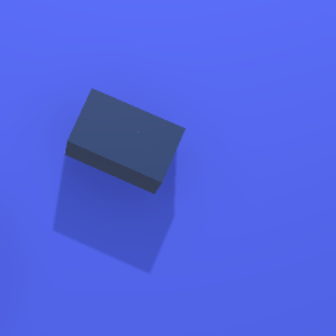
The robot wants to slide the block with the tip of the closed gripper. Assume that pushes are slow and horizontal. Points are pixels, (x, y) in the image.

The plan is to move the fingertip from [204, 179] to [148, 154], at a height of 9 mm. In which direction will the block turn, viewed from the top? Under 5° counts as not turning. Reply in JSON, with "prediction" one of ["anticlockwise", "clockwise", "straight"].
{"prediction": "straight"}
